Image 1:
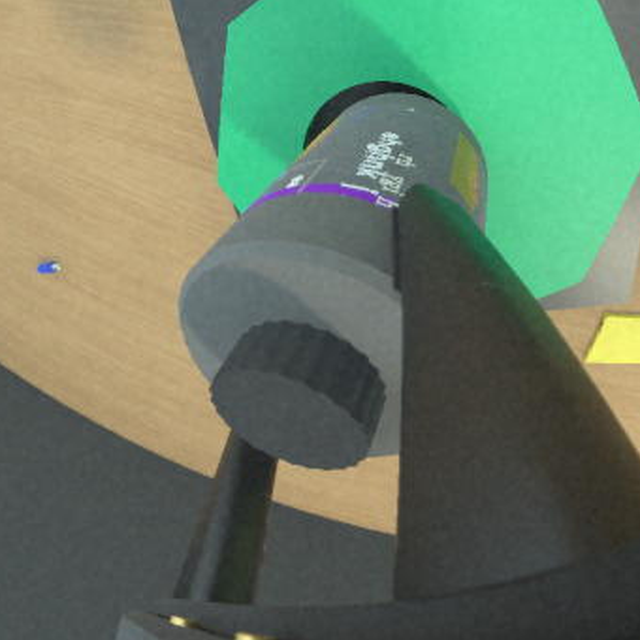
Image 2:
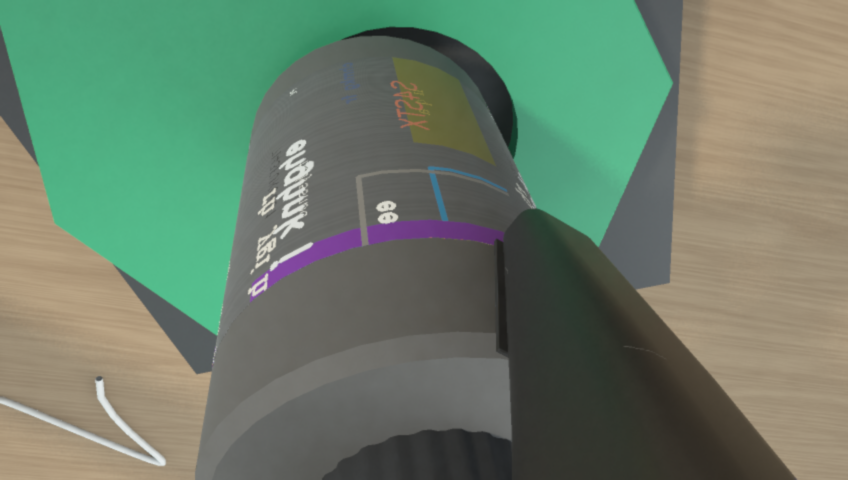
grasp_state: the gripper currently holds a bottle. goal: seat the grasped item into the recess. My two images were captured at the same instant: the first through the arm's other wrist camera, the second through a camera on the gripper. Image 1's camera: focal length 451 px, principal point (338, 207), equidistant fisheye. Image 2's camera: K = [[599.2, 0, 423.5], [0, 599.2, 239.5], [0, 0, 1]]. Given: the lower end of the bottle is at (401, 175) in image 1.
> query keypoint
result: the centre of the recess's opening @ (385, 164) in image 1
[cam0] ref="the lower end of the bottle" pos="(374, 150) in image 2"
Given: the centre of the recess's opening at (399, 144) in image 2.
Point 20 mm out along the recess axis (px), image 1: (377, 189)
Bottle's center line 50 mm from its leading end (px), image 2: (393, 280)
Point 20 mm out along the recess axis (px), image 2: (401, 186)
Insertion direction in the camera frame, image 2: [-0.05, -0.63, 0.77]
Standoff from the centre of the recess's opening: 4.7 mm
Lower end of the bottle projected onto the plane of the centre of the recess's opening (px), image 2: (374, 141)
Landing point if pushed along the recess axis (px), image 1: (402, 169)
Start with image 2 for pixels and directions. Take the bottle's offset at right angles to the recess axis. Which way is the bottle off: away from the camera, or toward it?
toward
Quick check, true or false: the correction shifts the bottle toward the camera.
False
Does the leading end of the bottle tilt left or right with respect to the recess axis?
Left
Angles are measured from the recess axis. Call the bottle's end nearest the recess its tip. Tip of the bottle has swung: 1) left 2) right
1
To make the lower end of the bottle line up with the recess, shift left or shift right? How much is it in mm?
Right, 6.7 mm
